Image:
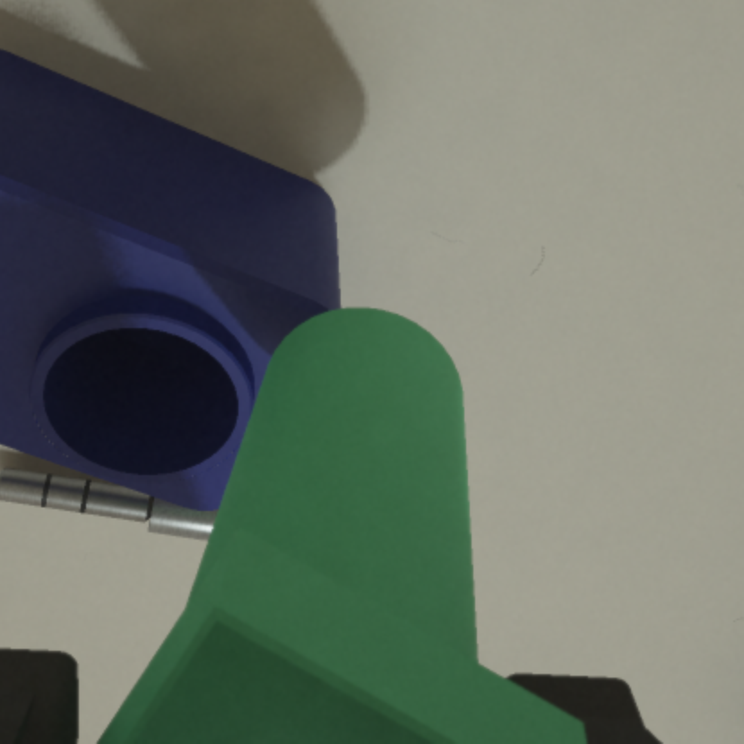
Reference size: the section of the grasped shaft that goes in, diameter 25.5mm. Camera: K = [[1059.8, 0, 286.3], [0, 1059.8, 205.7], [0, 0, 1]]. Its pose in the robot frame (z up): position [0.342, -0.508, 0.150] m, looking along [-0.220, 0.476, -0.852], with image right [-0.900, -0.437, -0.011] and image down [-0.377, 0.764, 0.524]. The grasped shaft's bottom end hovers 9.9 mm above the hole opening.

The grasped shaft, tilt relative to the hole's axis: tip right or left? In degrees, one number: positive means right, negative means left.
8
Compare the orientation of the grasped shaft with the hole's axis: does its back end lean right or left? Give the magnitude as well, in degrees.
left, 8°
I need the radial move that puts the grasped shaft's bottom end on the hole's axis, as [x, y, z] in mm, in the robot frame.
[22.7, 22.2, 0.0]
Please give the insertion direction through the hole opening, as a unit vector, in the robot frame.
[0.00, 0.00, -1.00]
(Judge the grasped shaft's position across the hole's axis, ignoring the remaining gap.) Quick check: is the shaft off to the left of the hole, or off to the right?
It's off to the right.
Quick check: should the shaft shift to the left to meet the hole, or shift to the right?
It should shift to the left.
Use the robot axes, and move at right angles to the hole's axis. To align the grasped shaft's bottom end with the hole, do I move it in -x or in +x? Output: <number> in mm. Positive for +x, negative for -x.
22.7
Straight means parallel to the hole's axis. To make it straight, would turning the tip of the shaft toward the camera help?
Yes
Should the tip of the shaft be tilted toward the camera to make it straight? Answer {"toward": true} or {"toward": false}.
{"toward": true}
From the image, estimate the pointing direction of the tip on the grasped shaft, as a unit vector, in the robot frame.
[-0.22, 0.17, -0.96]
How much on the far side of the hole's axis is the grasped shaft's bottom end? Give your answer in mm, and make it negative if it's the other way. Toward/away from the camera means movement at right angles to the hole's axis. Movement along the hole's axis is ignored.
-12.1
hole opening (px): (141, 404)
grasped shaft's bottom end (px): (362, 400)
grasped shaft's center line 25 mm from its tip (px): (346, 511)
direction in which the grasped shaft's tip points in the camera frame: [0.13, -0.29, 0.95]
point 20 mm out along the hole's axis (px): (120, 515)
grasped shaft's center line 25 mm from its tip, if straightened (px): (373, 559)
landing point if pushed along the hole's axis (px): (358, 350)
